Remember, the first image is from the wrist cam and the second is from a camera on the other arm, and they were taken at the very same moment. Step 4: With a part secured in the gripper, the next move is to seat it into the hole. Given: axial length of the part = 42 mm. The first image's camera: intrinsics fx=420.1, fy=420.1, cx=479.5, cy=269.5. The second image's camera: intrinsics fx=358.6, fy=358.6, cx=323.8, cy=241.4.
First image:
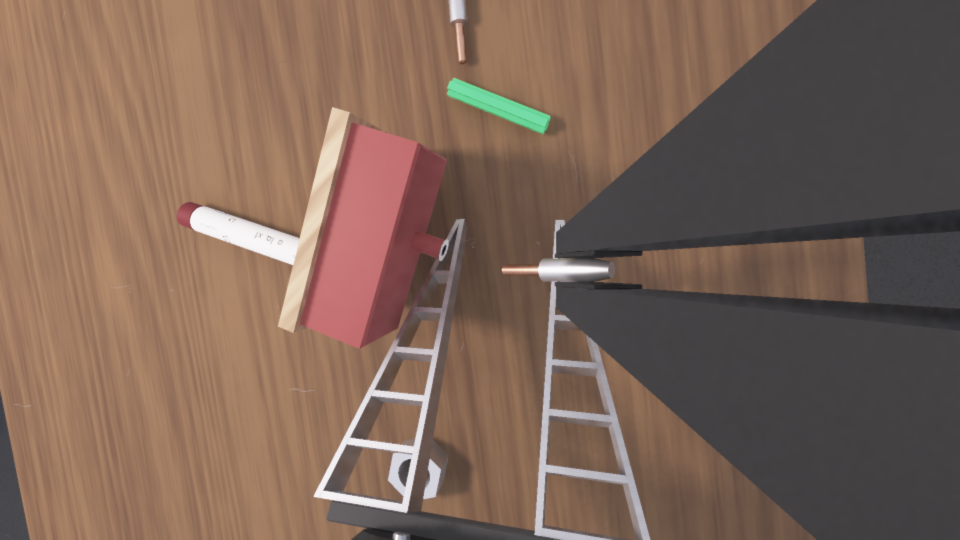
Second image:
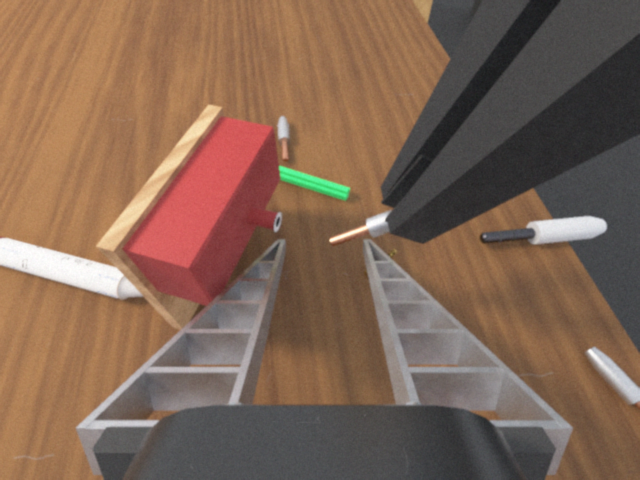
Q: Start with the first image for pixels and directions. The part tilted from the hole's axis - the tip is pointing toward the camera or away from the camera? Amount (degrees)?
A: away, 32 degrees

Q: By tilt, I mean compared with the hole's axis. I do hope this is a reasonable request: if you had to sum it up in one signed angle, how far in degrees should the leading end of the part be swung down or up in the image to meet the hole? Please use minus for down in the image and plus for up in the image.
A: +15°

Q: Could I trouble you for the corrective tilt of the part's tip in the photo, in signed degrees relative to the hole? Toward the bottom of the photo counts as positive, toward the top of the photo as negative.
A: -15°

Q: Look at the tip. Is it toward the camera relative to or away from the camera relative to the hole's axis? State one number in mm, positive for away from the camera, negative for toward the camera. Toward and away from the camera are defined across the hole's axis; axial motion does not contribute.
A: 4.7

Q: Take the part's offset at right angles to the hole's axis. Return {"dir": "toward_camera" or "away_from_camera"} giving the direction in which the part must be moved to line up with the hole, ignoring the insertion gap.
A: {"dir": "toward_camera"}
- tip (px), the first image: (504, 269)
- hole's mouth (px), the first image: (443, 250)
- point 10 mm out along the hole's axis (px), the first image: (468, 258)
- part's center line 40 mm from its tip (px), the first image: (604, 269)
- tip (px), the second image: (330, 242)
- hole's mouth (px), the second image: (277, 221)
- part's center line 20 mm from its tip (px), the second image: (374, 226)
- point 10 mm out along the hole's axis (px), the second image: (300, 227)
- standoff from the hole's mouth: 23.6 mm
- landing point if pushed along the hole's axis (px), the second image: (278, 229)
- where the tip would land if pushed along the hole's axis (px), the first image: (447, 250)

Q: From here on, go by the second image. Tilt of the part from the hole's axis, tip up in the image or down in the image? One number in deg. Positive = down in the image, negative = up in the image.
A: 32

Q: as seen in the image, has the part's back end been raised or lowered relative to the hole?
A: it's been raised.
